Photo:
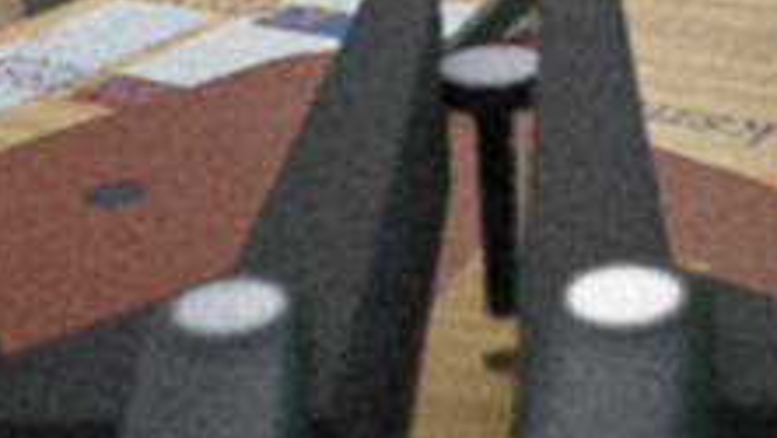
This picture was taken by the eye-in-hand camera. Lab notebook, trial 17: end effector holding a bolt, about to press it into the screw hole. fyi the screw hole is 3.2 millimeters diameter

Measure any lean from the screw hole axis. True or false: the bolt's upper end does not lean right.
false
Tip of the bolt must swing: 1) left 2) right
2
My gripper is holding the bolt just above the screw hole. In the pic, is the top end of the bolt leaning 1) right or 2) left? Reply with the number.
1
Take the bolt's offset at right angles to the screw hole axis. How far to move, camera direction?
1.4 mm toward the camera.
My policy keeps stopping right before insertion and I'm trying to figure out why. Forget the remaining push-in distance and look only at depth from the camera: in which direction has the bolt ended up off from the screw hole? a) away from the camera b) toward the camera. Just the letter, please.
a
